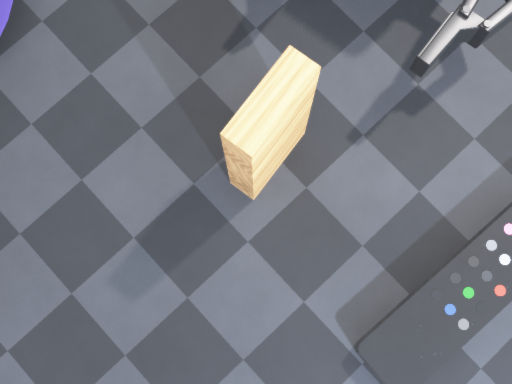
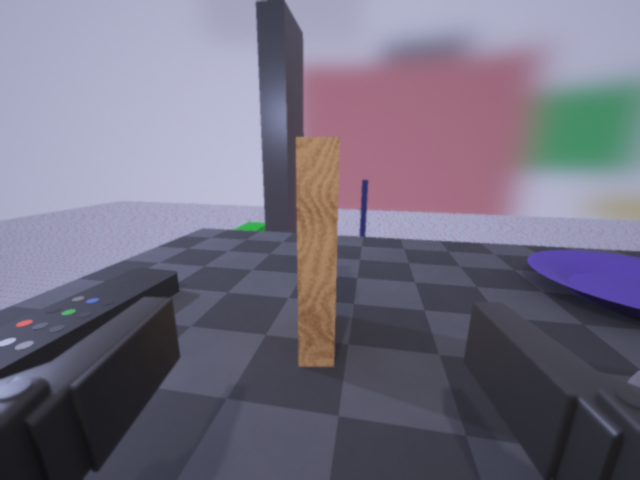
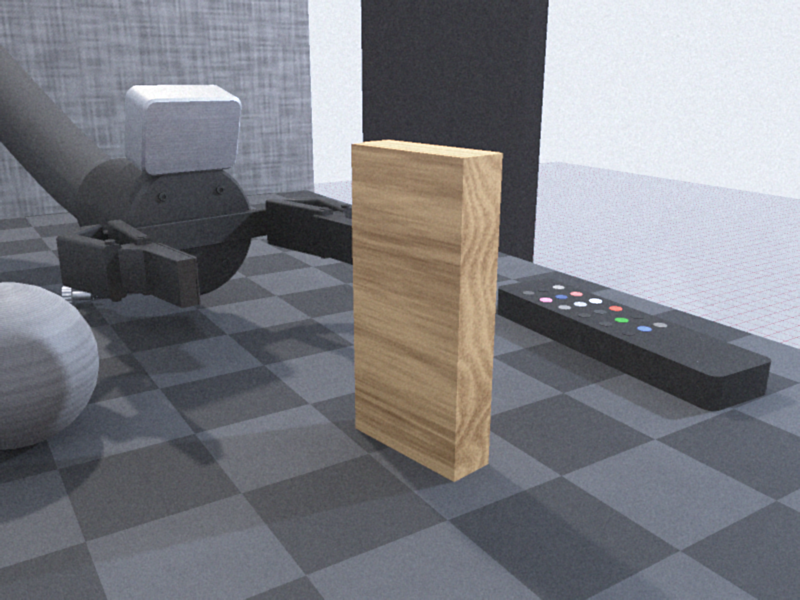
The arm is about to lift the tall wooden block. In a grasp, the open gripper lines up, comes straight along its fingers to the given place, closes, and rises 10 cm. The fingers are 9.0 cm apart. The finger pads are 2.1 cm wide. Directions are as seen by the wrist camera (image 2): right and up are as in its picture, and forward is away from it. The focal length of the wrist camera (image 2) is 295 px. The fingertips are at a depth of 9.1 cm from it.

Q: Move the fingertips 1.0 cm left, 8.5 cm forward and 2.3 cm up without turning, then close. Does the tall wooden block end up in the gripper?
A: Yes
